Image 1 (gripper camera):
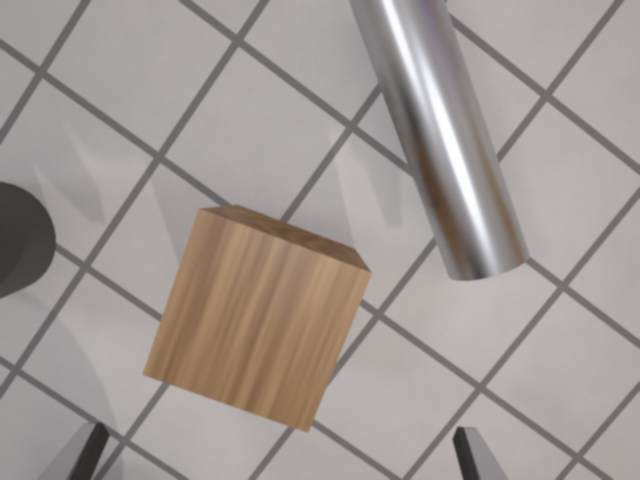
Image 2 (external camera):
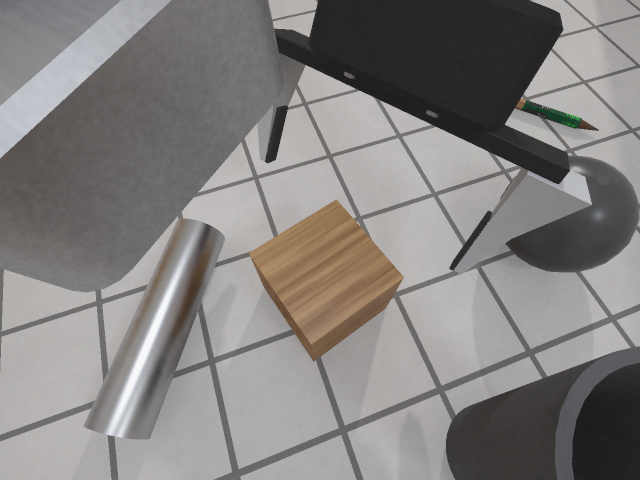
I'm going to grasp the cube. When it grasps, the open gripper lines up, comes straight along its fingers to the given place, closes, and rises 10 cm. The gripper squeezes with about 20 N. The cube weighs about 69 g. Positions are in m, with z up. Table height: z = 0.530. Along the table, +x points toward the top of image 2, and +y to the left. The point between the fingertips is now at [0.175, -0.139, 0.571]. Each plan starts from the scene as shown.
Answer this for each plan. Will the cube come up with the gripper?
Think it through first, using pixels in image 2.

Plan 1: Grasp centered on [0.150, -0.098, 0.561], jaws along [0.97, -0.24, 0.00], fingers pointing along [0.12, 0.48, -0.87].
Open fingertips: [234, 375] and [300, 180]
Their height above the table: 0.031 m
Way in: clear.
The fingers overlap it by 0.022 m from their tips.
They meet a corner or a slope.
That's too steep for friction to hold.
Answer: No

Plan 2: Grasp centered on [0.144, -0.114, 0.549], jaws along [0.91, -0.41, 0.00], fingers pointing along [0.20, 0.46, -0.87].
Open fingertips: [255, 384] and [343, 205]
Their height above the table: 0.019 m
Way in: clear.
The fingers overlap it by 0.037 m from their tips.
Width at the pads: 0.064 m
Once gripped, the pads press on it head-on.
Weight: about 69 g
Center of mass: [324, 283]
The pads can hold that.
Answer: Yes

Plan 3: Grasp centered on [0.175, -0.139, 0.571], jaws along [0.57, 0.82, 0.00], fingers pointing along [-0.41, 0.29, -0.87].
Open fingertips: [271, 162] and [450, 265]
Their height above the table: 0.041 m
Way in: clear.
Between the pads: nothing. They close 0.001 m to the side of it.
Answer: No

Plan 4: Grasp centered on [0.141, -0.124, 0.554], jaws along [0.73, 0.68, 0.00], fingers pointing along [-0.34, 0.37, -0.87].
Open fingertips: [260, 221] and [404, 369]
Their height above the table: 0.024 m
Way in: clear.
The fingers overlap it by 0.031 m from their tips.
Width at the pads: 0.050 m
Once gripped, the pads press on it about 5° from head-on.
Weight: about 69 g
Center of mass: [324, 283]
The pads can hold that.
Answer: Yes
